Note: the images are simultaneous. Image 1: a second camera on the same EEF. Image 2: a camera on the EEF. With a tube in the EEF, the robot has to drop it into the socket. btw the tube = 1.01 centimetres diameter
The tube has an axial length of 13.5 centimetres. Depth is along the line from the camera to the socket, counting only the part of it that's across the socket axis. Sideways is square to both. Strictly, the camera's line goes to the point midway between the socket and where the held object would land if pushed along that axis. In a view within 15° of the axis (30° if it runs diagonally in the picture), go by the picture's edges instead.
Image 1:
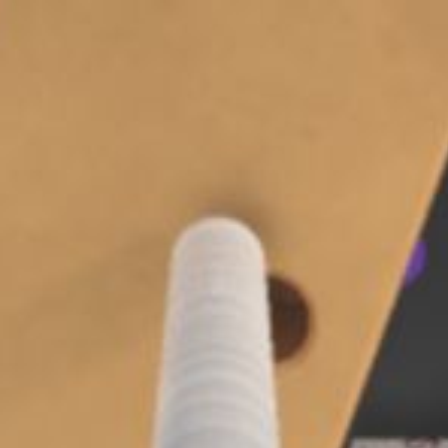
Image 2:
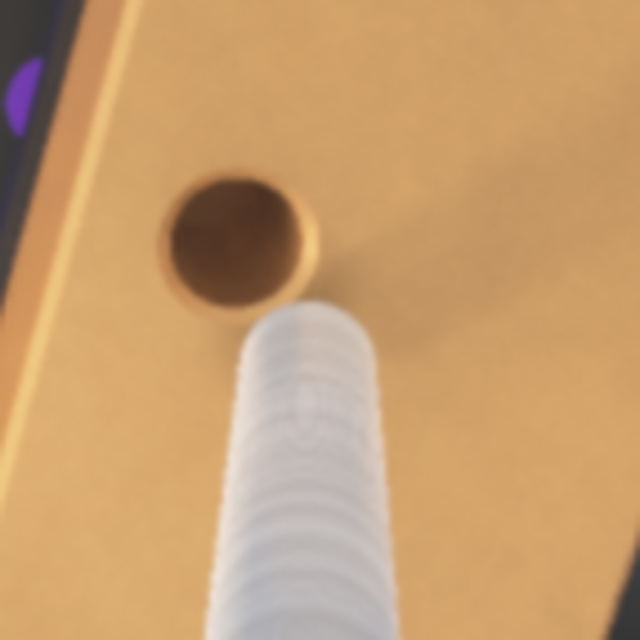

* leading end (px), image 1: (217, 264)
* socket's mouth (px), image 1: (265, 323)
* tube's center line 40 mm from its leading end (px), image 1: (216, 404)
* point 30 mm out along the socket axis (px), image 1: (225, 415)
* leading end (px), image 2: (308, 366)
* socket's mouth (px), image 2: (238, 246)
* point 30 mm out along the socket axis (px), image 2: (294, 372)
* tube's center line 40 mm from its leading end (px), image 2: (303, 571)
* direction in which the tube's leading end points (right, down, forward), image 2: [0.00, -0.22, 0.98]
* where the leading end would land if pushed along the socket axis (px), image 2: (297, 343)
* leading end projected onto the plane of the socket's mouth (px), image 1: (225, 251)
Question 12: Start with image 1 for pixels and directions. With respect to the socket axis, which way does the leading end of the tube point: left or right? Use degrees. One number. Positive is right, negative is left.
-9
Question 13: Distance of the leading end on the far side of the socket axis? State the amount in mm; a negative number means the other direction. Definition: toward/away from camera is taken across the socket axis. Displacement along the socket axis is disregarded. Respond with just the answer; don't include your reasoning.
-5.1
